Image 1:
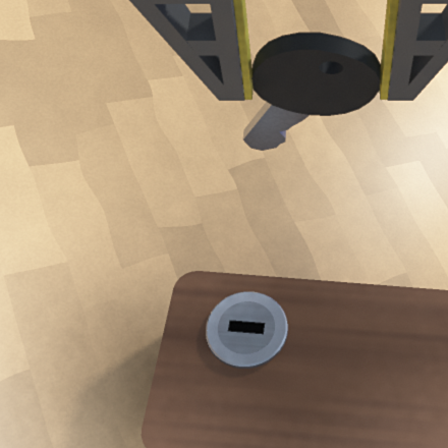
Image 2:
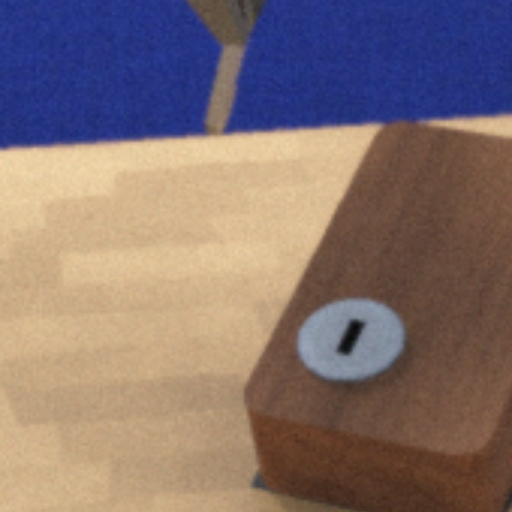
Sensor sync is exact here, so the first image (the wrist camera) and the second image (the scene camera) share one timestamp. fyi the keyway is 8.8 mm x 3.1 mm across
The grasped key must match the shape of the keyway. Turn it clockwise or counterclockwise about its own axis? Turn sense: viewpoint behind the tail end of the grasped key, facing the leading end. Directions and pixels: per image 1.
Clockwise
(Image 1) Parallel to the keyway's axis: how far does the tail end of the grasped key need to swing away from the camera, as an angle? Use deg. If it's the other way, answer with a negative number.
19
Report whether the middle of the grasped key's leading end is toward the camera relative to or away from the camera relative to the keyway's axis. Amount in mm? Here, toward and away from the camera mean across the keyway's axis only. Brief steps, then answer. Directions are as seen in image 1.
Image 1: leading end at (257, 144), keyway at (246, 327)
Image 2: leading end at (214, 133), keyway at (350, 337)
Let g be the gap along the axis, d the offset away from image 1's camera, and s the offset to the right in image 1
s ≈ 8.1 mm
In image 1 it looks 36.8 mm out along the axis: 0.43 g + 0.9 d - 0.05 s = 36.8
In image 2 it looks 39.4 mm out along the axis: 0.68 g + 0.16 d + 0.71 s = 39.4
Solving: g = 44.8 mm, d = 19.9 mm
Final answer: Away, 19.9 mm
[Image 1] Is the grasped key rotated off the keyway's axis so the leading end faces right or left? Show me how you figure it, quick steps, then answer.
Leading end at (257, 144)
30 mm back along its center line: (313, 79)
If it were straight, that would be at (245, 35)
The difference has a component of 60.3 px right
At about 5.7 px/mm, that's 60.3 / 5.7 = 10.6 mm
Its tail end leans asin(10.6 / 30) = 21° that way, so its leading end points left
Final answer: Left
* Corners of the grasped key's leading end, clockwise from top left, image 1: (252, 138), (262, 140), (262, 150), (251, 148)
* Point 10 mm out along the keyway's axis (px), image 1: (243, 308)
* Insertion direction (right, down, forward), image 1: [0.00, 0.57, 0.82]
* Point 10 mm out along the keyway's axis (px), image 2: (344, 300)
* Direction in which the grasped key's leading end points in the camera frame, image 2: [-0.24, 0.90, 0.37]
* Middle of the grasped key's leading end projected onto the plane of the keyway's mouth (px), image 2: (251, 306)
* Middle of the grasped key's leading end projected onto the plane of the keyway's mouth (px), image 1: (268, 253)
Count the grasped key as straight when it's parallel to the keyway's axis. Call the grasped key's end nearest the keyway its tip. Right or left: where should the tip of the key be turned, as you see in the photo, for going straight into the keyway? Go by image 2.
right
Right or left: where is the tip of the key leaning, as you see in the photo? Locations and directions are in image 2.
left
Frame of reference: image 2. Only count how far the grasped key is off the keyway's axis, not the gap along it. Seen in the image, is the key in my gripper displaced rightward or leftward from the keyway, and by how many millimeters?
Leftward, 17.2 mm
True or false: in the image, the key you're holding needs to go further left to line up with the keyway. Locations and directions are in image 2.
False
